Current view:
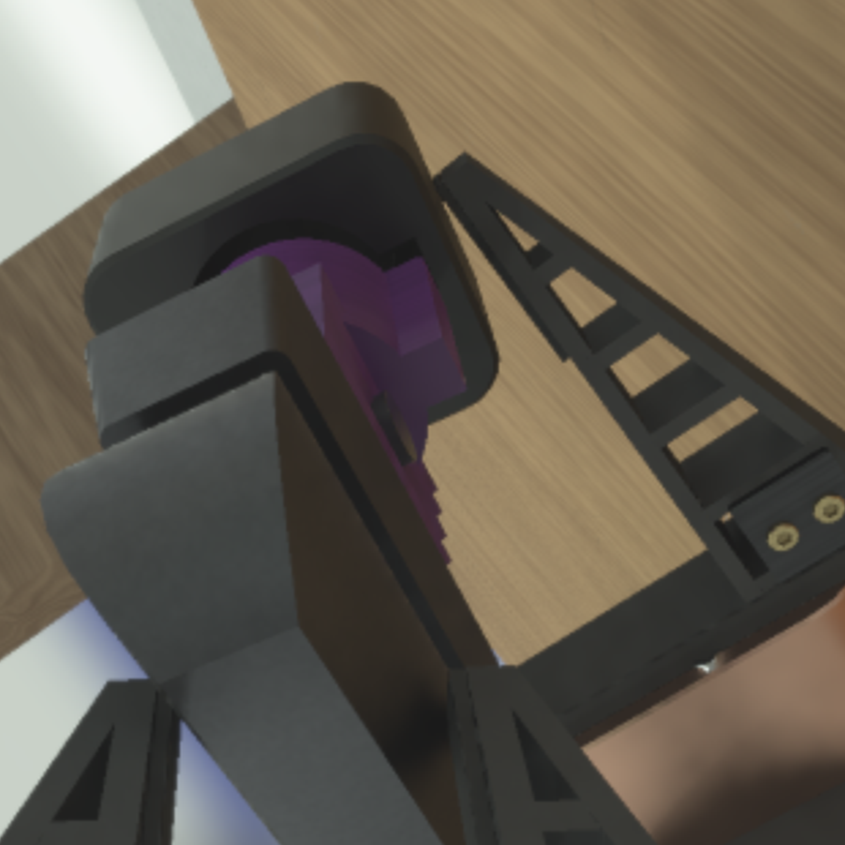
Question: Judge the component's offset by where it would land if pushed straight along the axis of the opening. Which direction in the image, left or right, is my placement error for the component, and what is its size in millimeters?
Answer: Right, 0.9 mm
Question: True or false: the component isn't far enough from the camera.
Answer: False
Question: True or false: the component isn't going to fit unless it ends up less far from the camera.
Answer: True
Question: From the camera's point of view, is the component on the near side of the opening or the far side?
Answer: The far side.
